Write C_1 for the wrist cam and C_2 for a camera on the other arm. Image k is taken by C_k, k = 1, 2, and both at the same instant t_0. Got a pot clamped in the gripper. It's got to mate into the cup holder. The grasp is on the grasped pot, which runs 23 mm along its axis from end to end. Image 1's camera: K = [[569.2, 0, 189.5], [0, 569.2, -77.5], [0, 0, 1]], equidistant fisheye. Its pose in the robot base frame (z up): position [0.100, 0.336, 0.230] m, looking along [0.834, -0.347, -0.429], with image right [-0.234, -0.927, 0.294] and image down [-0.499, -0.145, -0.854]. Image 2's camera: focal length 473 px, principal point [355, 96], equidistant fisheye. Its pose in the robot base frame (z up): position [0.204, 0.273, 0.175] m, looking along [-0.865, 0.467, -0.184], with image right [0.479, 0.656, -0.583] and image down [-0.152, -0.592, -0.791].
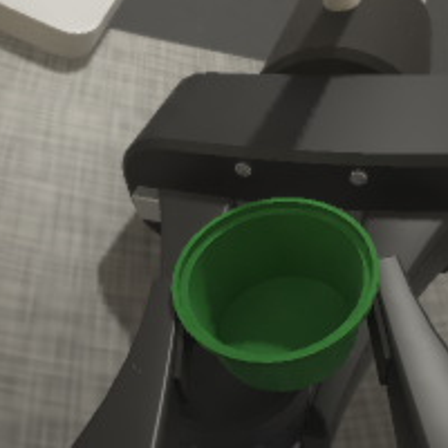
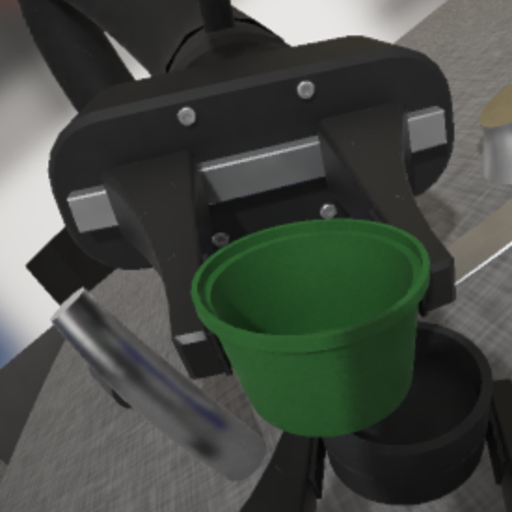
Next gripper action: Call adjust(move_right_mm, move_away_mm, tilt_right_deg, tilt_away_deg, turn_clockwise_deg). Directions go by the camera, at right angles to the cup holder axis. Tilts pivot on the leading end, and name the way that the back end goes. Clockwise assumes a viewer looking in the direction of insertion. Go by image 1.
adjust(-13.8, 0.3, 3, 7, 0)
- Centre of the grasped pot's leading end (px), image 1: [286, 330]
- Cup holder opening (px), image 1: [224, 365]
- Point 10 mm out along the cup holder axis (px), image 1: [217, 341]
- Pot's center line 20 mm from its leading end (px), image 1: [275, 281]
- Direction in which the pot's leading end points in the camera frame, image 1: [0.20, 0.92, 0.33]
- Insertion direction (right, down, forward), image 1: [0.17, 0.96, 0.22]
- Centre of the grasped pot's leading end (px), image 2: [328, 376]
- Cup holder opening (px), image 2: [401, 380]
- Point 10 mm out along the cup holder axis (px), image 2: [399, 347]
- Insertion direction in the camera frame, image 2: [0.10, 0.96, 0.27]
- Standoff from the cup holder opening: 9.6 mm
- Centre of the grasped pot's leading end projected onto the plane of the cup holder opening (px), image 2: [335, 407]
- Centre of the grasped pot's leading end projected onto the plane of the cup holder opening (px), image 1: [288, 353]

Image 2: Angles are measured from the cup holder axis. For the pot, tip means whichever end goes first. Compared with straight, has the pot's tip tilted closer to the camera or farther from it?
Closer to the camera.

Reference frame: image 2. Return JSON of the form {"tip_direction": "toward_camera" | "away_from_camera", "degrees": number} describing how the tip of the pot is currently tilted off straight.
{"tip_direction": "toward_camera", "degrees": 7}
